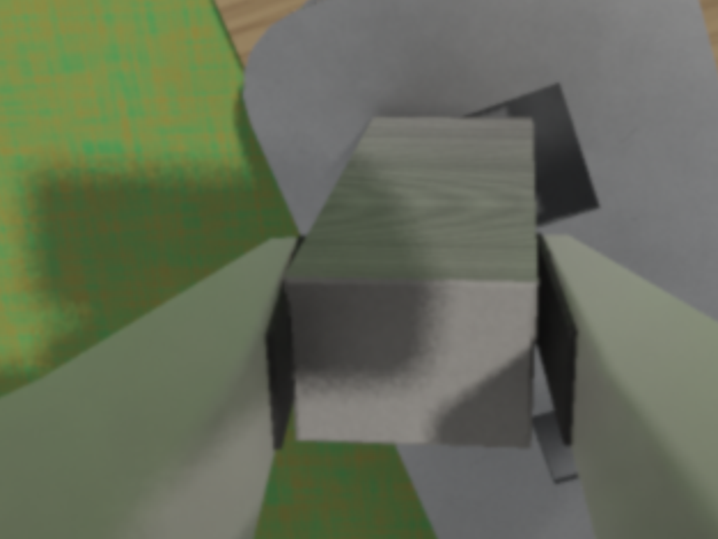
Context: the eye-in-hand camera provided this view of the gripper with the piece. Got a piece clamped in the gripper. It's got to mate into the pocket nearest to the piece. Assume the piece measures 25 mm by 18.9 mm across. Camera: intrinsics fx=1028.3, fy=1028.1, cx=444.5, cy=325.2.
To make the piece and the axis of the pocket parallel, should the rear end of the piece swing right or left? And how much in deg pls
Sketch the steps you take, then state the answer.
Tip at [452, 174]
50 mm back along its center line: [426, 297]
If it were straight, that would be at [426, 297]
The difference has a component of 0.0 px right
At about 8.53 px/mm, that's 0.0 / 8.53 = 0.0 mm
Its rear end leans asin(0.0 / 50) = 0° that way
Final answer: 0°

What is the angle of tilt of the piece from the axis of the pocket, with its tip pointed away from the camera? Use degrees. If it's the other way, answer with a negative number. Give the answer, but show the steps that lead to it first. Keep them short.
Tip at [452, 174]
50 mm back along its center line: [426, 297]
If it were straight, that would be at [426, 297]
The difference has a component of 0.0 px closer to the camera
At about 7.81 px/mm, that's 0.0 / 7.81 = 0.0 mm
Its rear end leans asin(0.0 / 50) = 0° that way
Final answer: 0

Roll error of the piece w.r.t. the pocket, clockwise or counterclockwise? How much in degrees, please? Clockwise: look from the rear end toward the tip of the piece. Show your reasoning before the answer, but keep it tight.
Across its tip, its midline runs from [379, 173] to [527, 176]
Matched to the pocket, that would run from [384, 198] to [523, 150]
So it's rolled about 20° clockwise
Final answer: Clockwise, 20°

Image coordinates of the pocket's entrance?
[498, 174]

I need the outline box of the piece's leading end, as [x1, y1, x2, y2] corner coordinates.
[377, 119, 529, 228]

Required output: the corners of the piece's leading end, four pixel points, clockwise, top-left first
[377, 119], [529, 121], [525, 228], [380, 225]

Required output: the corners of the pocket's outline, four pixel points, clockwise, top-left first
[394, 140], [559, 82], [600, 207], [441, 259]

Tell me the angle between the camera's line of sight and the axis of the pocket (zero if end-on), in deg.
17°

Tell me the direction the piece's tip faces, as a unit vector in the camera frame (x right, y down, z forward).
[0.07, -0.42, 0.90]

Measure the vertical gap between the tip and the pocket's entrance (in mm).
1.3 mm

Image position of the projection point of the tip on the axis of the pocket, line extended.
[497, 176]

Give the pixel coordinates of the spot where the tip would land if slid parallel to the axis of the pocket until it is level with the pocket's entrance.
[453, 172]

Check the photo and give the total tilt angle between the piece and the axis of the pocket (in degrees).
0°
